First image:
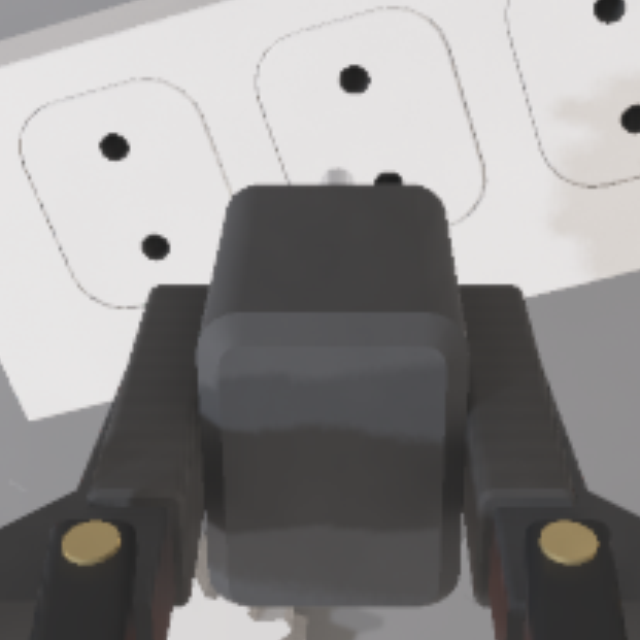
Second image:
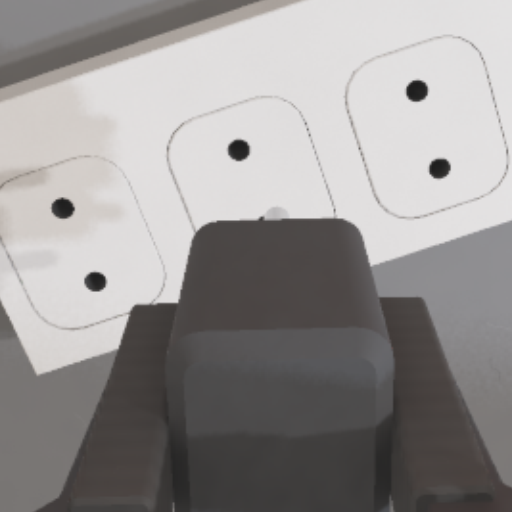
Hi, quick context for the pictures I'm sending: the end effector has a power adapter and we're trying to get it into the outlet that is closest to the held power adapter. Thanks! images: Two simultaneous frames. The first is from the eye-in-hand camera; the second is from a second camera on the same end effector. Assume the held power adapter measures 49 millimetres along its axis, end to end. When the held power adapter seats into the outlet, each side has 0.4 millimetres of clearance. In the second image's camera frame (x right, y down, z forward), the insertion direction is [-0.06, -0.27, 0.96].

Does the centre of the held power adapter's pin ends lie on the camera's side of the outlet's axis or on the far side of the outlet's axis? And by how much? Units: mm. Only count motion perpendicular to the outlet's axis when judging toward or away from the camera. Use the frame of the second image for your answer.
Camera's side, 0.4 mm
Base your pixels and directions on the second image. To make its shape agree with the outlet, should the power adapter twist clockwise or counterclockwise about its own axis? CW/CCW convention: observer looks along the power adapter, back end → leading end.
Counterclockwise
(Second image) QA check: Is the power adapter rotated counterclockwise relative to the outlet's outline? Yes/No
No
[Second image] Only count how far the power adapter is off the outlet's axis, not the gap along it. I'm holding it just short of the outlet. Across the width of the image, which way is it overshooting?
To the right.
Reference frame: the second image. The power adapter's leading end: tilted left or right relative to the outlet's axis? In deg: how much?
Right, 2 degrees
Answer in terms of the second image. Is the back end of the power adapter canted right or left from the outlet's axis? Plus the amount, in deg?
Left, 2 degrees
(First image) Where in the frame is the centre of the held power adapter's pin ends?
[337, 247]
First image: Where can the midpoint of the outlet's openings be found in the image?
[371, 133]
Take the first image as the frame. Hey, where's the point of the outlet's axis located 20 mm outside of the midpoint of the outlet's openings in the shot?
[369, 185]
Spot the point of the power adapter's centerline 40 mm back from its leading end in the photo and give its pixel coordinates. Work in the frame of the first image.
[334, 425]
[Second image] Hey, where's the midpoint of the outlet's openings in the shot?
[253, 188]
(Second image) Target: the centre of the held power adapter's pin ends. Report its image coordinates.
[277, 267]
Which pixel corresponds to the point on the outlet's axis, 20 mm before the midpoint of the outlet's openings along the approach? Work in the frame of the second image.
[254, 226]
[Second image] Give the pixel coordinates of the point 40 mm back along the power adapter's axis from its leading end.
[281, 420]
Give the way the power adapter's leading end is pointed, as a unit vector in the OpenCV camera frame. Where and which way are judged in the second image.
[-0.03, -0.27, 0.96]
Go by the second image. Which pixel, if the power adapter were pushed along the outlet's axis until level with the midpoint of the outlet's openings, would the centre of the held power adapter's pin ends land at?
[269, 185]
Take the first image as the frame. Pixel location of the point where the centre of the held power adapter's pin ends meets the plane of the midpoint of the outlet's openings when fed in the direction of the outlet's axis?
[348, 136]
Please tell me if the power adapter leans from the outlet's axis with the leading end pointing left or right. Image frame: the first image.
Left
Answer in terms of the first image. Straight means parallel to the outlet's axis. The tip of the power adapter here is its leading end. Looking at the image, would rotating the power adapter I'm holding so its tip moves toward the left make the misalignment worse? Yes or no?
Yes
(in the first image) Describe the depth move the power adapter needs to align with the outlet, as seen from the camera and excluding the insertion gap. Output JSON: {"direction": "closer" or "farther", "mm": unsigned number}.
{"direction": "closer", "mm": 0.8}
